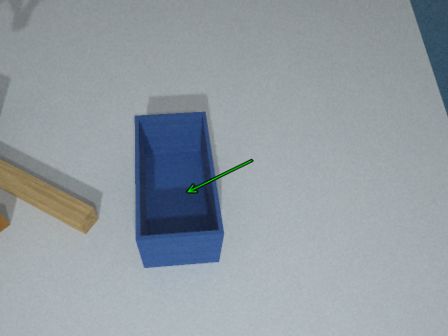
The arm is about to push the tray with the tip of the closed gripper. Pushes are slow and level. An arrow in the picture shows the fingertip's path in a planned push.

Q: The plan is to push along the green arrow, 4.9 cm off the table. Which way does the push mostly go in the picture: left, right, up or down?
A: left

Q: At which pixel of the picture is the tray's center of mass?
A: (176, 190)

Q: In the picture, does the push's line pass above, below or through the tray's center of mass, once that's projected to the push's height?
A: Below it

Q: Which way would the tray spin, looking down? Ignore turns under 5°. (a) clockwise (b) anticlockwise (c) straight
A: a
